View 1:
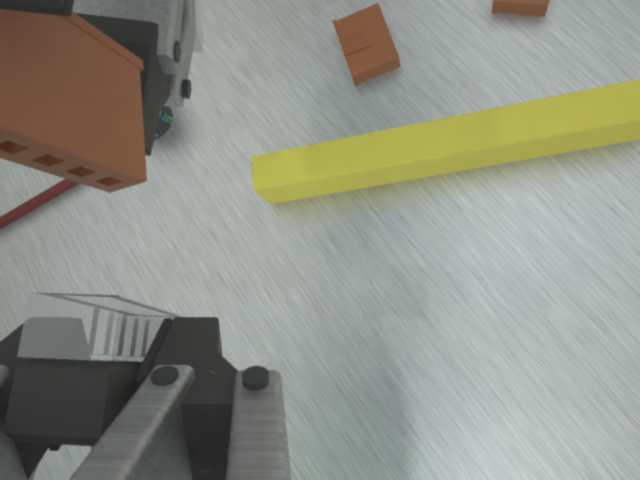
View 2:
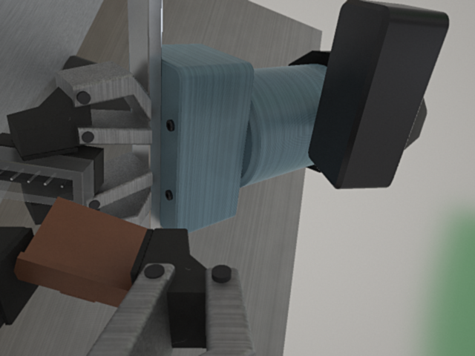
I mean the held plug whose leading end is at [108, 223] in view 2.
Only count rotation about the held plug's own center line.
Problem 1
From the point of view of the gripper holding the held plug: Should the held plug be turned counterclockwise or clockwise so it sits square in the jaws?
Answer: Counterclockwise
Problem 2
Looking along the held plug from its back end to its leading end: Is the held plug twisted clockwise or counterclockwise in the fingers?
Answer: Clockwise
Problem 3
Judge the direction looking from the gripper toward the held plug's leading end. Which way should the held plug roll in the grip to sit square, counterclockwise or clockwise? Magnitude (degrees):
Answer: 27° counterclockwise
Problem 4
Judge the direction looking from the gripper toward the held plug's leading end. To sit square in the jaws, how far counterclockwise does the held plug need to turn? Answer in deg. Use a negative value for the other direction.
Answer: +27
